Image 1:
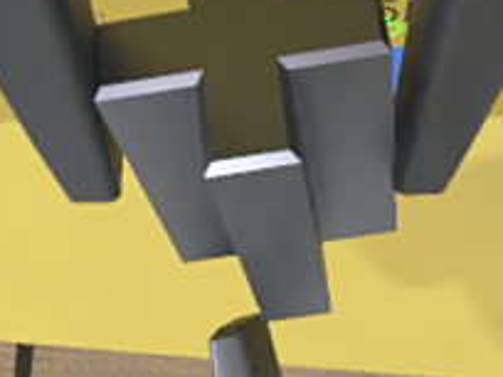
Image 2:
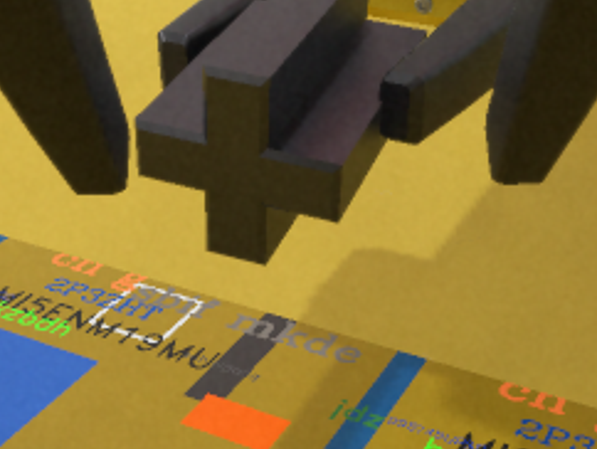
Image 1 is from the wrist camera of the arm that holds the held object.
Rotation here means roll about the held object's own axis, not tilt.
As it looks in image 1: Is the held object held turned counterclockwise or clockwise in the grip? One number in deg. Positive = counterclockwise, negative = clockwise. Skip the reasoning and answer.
+5
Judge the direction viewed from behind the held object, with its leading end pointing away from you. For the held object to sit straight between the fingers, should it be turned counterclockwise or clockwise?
clockwise
